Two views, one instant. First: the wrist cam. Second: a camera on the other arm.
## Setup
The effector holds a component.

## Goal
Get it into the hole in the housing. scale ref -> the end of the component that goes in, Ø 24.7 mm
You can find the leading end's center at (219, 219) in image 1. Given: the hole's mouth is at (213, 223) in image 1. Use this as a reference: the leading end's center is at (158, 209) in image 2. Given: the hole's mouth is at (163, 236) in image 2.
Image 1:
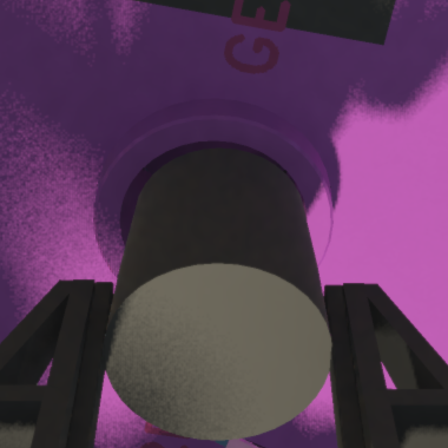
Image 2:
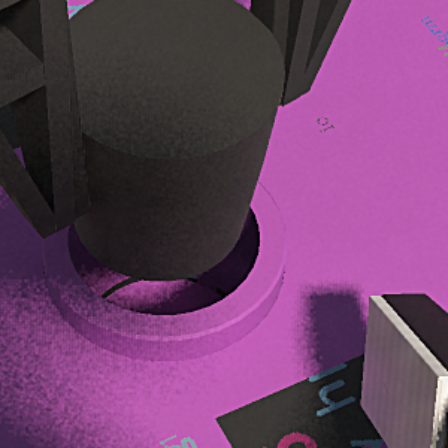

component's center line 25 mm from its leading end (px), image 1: (218, 347)
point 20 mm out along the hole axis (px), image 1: (211, 312)
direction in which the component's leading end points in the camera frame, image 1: [-0.02, -0.47, 0.88]
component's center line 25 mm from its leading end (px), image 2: (165, 75)
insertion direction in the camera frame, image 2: [0.03, 0.56, 0.83]
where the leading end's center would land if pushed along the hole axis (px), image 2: (158, 222)
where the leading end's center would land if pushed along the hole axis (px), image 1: (220, 209)
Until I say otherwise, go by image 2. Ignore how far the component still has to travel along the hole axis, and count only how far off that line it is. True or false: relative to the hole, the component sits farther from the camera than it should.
True
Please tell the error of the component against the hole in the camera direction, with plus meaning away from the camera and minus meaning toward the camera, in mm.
+2.3 mm
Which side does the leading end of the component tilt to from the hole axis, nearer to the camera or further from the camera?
further
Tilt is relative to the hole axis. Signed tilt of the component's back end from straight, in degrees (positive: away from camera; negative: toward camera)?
-3°
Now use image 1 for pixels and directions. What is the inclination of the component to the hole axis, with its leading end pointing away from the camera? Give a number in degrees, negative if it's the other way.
-4
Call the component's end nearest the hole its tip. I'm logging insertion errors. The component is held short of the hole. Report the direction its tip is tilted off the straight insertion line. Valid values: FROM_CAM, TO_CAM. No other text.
TO_CAM
